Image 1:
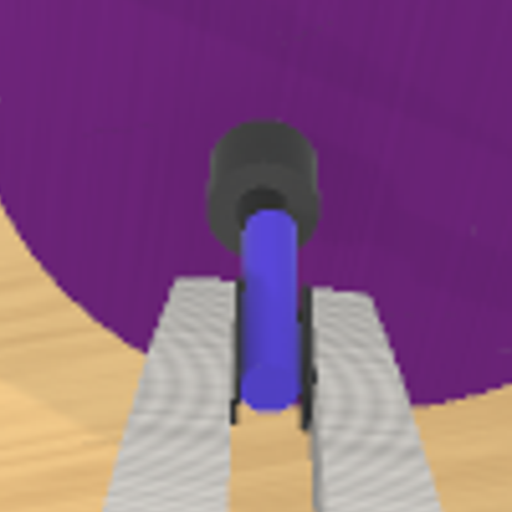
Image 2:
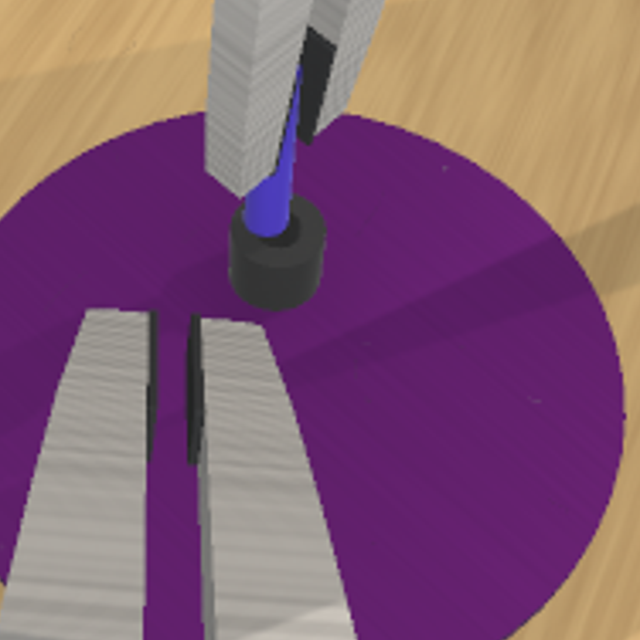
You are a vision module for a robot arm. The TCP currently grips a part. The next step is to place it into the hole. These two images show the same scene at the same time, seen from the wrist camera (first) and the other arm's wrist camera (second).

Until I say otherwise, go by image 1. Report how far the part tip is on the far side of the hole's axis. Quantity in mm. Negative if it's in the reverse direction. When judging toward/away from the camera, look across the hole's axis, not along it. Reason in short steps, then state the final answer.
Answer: Image 1: tip at (270, 232), hole at (263, 212)
Image 2: tip at (266, 218), hole at (278, 228)
Let g be the gap along the axis, d the offset away from image 1's camera, and s the offset to the right in image 1
s ≈ 0.9 mm
In image 1 it looks 2.5 mm out along the axis: 0.51 g + 0.86 d = 2.5
In image 2 it looks -1.9 mm across the axis (right is positive): -0.85 d - 0.53 s = -1.9
Solving: g = 2.1 mm, d = 1.7 mm
Answer: 1.7
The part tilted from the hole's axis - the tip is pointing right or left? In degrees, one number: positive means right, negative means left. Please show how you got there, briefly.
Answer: Tip at (270, 232)
30 mm back along its center line: (268, 376)
If it were straight, that would be at (270, 375)
The difference has a component of 2.1 px left
At about 9.18 px/mm, that's 2.1 / 9.18 = 0.2 mm
Its back end leans asin(0.2 / 30) = 0° that way
Answer: 0
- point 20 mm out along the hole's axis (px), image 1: (262, 301)
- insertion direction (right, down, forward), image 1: [0.01, -0.56, 0.83]
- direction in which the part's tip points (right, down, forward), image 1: [0.01, -0.56, 0.83]
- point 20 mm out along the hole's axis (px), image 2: (284, 143)
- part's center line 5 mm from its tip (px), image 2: (267, 197)
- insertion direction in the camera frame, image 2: [0.02, 0.54, 0.84]
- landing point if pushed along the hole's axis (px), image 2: (265, 227)
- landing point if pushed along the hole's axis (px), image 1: (270, 223)
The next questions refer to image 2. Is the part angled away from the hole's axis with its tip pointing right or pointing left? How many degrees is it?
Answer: 0°
